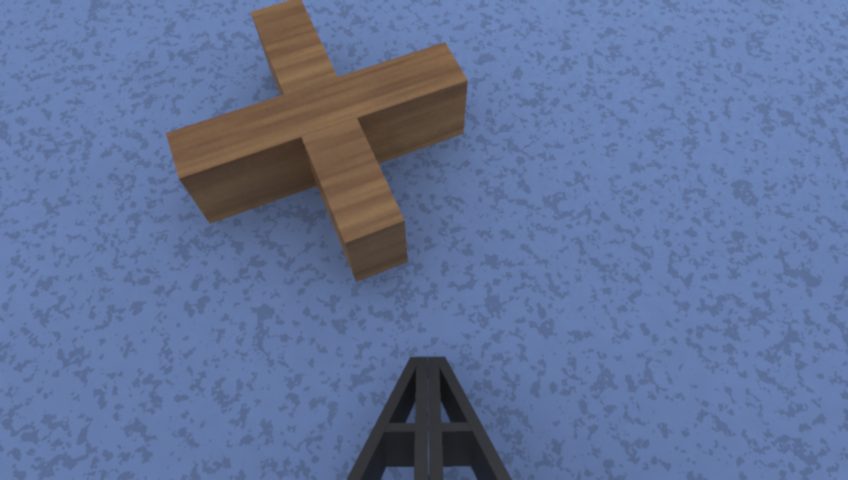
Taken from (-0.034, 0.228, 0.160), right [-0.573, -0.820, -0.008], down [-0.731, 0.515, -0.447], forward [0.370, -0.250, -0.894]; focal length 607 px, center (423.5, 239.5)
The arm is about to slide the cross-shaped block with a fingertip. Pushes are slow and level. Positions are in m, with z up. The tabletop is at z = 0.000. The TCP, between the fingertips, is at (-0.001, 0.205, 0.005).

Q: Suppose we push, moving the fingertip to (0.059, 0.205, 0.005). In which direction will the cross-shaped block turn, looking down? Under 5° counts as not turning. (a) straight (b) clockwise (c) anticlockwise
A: b

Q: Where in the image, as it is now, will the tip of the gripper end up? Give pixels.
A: (309, 206)

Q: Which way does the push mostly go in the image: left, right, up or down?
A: up

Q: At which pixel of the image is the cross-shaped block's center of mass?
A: (326, 133)
